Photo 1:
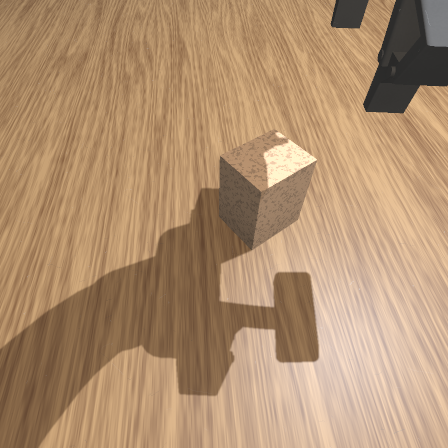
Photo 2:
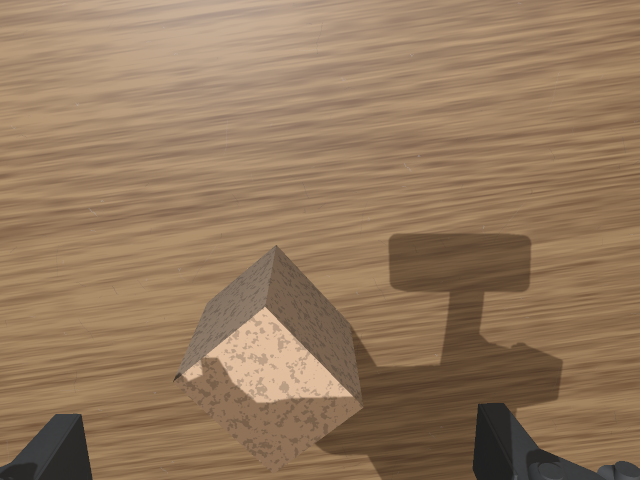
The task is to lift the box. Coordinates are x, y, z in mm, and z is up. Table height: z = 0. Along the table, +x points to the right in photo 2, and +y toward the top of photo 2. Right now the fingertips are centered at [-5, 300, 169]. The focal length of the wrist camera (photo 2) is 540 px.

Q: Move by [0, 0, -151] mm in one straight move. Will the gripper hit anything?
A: Yes
